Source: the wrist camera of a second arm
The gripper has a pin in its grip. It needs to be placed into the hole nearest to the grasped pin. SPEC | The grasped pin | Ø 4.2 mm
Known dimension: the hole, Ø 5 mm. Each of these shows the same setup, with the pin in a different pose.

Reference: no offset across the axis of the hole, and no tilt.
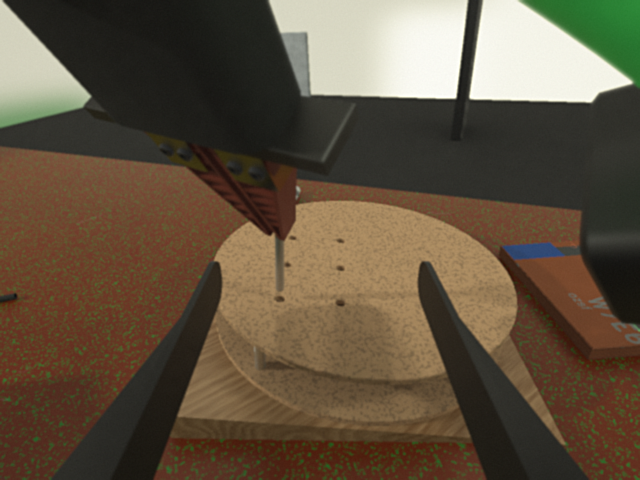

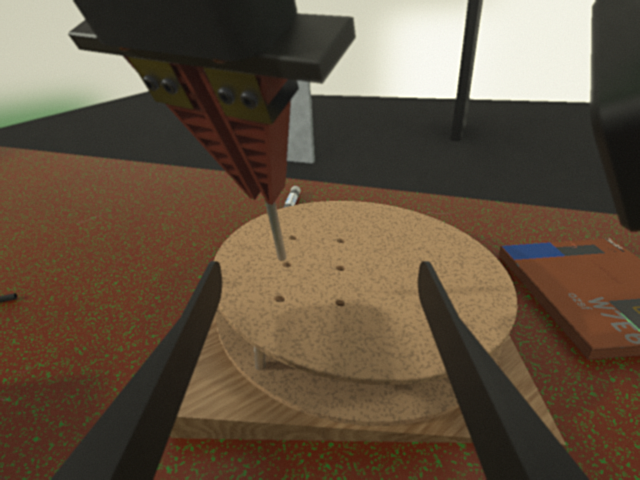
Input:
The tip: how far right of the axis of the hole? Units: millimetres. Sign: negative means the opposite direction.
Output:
1
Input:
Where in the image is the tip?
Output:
(282, 260)
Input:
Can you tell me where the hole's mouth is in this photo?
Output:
(279, 298)
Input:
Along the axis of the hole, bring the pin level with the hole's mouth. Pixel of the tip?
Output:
(282, 295)
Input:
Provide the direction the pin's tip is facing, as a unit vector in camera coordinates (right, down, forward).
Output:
[0.13, 0.85, 0.52]
